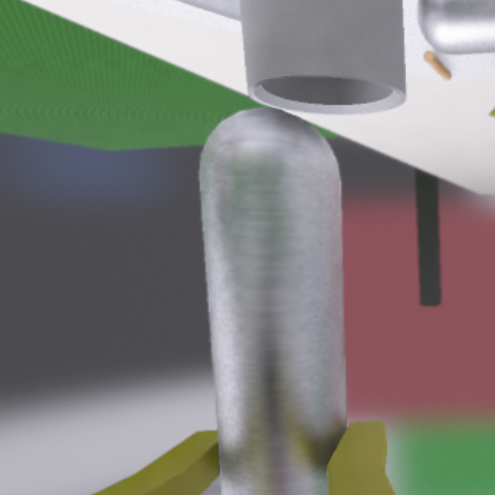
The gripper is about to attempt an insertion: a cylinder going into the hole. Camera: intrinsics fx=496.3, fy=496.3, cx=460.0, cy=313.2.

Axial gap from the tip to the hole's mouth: 6 mm
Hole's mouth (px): (330, 98)

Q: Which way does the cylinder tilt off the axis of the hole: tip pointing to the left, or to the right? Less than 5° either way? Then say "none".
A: none

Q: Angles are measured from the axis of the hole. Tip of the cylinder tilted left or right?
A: Right
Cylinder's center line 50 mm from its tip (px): (279, 324)
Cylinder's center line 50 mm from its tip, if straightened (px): (287, 324)
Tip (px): (269, 110)

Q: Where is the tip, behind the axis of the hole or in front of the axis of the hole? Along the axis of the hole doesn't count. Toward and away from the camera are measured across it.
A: In front

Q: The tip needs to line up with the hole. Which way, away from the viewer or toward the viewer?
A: Away
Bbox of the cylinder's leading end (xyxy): [255, 107, 284, 113]
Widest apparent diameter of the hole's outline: 131 px
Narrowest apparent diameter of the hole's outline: 32 px
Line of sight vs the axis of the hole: 76°

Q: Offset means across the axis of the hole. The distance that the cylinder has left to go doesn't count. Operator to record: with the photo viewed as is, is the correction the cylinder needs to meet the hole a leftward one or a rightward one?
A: Rightward

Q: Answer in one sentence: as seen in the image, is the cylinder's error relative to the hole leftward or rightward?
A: Its error is leftward.
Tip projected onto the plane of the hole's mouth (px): (267, 81)
